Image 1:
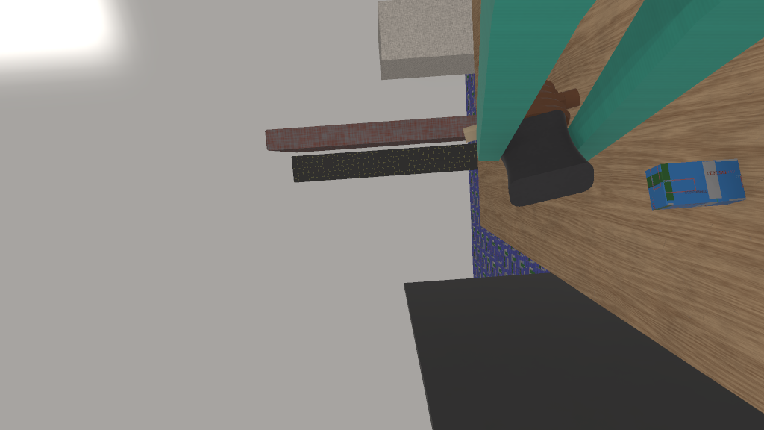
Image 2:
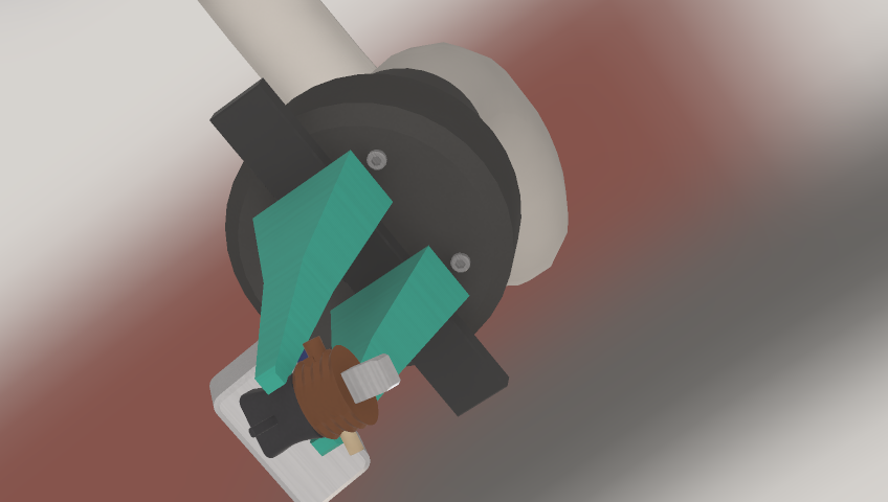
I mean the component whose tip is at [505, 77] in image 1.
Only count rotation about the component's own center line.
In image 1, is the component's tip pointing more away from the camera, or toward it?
Away
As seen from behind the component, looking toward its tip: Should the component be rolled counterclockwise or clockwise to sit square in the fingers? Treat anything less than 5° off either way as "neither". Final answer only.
Clockwise
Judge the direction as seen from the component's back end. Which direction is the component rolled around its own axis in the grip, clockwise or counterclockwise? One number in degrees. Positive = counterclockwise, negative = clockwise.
19
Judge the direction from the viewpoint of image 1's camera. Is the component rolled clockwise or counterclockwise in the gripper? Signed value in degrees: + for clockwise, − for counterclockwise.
-19
